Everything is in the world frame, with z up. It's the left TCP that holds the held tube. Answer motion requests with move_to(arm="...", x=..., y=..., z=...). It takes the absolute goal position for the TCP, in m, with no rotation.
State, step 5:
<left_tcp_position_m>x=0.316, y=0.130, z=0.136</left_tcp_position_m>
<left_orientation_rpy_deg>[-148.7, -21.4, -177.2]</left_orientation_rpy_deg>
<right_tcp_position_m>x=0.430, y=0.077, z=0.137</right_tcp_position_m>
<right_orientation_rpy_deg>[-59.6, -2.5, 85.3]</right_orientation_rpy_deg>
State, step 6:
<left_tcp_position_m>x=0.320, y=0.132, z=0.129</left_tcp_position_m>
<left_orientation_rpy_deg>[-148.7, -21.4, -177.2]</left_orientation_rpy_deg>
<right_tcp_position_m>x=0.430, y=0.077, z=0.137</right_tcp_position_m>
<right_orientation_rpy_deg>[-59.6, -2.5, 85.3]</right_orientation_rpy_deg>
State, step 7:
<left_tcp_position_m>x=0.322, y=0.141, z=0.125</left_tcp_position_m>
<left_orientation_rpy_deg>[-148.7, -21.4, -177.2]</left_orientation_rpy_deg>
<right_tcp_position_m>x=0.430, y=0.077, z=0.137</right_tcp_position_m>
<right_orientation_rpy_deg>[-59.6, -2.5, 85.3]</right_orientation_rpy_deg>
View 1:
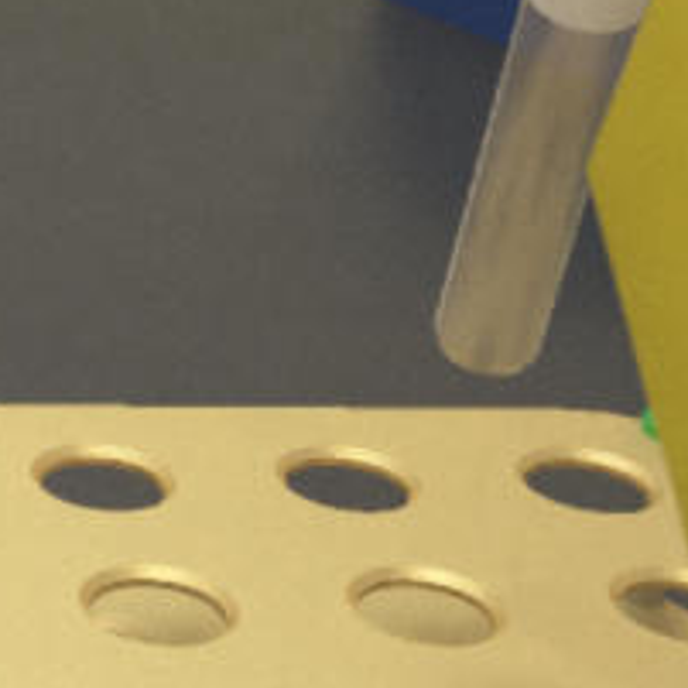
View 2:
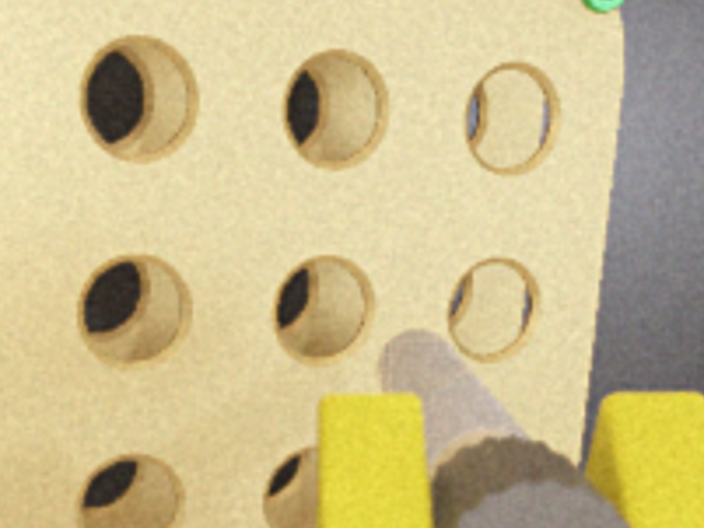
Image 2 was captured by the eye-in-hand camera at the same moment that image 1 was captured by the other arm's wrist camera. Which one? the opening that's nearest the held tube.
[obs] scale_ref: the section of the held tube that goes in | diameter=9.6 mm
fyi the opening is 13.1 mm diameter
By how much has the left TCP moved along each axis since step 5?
x=0.006, y=0.011, z=-0.011
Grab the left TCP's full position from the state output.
x=0.322, y=0.141, z=0.125
